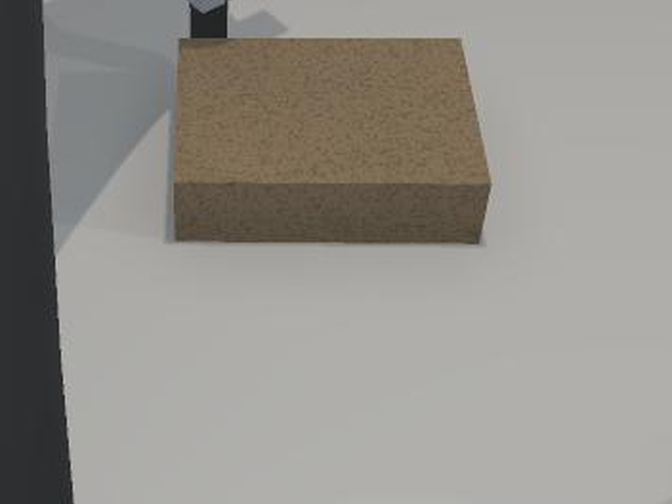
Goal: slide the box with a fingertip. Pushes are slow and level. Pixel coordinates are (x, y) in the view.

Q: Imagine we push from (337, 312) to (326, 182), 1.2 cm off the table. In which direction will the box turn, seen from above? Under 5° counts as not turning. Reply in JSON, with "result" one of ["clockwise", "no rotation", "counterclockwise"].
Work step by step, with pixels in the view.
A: In the view, it goes mostly up.
The center of mass is at (322, 136). Projected to the push's height, it's at (321, 147).
The push's line passes through the center of mass.
Pushing up, through the center of mass, slides it with almost no turn.
Answer: {"result": "no rotation"}
